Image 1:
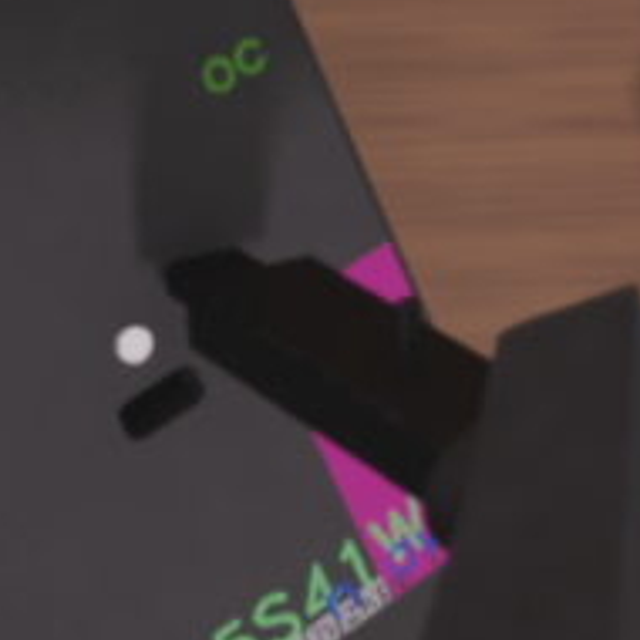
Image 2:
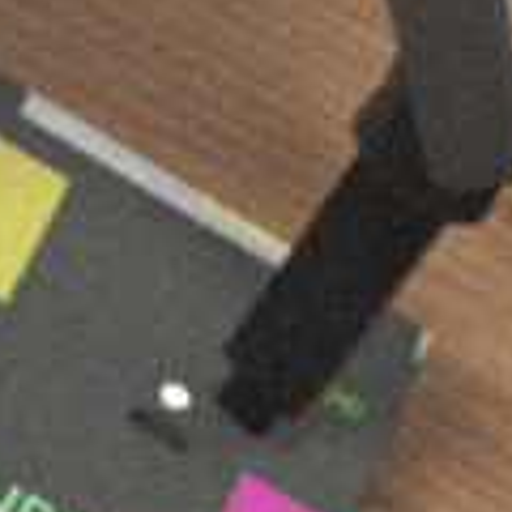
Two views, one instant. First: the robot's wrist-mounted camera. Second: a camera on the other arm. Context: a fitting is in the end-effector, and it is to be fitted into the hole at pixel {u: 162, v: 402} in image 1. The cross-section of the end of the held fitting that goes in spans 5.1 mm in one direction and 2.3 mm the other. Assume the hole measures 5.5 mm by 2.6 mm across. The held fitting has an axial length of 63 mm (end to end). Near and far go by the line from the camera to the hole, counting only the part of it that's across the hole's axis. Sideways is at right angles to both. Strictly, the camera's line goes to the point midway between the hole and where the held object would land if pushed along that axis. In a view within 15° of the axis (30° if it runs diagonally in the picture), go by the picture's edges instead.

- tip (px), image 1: (204, 271)
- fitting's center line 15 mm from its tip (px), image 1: (343, 359)
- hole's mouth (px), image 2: (159, 429)
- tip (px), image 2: (241, 414)
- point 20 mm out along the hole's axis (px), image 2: (282, 257)
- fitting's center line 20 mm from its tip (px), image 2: (350, 262)
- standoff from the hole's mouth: 1 mm
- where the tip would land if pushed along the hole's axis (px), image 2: (237, 421)
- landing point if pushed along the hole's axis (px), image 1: (197, 269)

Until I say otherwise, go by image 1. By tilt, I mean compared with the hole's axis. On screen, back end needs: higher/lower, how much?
Higher, 7°

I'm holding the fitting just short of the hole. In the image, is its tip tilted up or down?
Up

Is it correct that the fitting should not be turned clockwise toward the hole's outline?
Yes

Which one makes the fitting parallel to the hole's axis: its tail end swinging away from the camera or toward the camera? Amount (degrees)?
6° toward

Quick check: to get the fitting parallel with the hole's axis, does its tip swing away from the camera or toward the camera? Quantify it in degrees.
6° away

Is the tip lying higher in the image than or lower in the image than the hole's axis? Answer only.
higher

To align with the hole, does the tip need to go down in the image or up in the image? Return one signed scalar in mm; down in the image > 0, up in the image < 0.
8
